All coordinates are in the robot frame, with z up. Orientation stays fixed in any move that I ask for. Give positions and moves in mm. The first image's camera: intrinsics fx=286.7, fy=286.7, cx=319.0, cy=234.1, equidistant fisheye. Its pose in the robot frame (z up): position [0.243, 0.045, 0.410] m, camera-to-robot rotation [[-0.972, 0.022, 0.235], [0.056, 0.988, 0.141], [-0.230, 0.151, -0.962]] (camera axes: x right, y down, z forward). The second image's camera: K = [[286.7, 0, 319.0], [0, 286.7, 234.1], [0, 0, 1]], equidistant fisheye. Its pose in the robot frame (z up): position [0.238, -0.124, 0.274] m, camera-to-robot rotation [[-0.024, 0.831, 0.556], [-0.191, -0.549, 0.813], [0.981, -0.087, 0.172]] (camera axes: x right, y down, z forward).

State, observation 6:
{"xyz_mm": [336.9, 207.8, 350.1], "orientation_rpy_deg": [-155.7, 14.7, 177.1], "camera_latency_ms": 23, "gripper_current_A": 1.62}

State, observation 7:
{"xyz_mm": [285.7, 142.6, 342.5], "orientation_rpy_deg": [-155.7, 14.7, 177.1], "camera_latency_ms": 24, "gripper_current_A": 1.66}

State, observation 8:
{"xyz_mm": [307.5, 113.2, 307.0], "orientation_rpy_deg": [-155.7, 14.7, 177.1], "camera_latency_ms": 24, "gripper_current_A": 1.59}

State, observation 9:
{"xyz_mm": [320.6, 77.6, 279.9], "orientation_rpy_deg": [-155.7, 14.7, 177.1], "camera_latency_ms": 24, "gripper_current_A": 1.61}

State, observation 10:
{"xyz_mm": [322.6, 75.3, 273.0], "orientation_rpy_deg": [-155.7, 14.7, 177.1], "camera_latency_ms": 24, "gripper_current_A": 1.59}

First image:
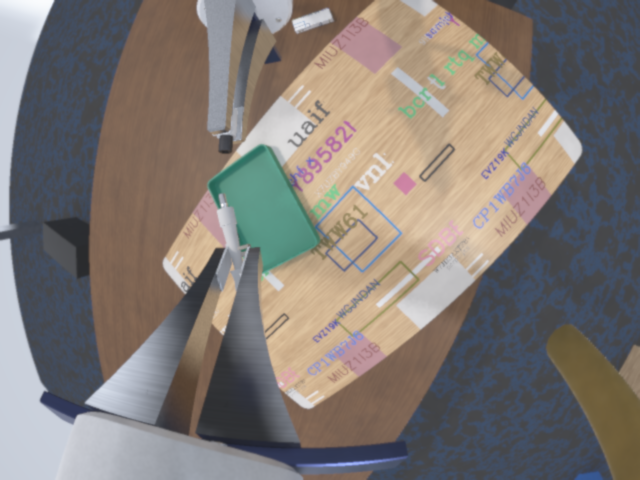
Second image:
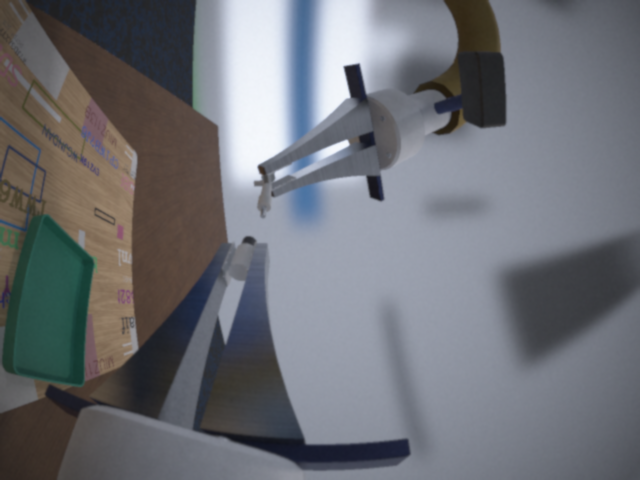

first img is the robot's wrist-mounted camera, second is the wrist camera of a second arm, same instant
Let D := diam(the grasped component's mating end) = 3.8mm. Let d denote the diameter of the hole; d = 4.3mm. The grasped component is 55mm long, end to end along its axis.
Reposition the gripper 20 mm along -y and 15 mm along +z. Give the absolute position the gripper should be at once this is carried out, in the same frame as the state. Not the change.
[322.6, 55.3, 288.0]
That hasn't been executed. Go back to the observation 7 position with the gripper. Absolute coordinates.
[285.7, 142.6, 342.5]
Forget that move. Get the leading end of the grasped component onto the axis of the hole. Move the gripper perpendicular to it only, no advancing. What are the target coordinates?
[324.1, 76.0, 269.5]
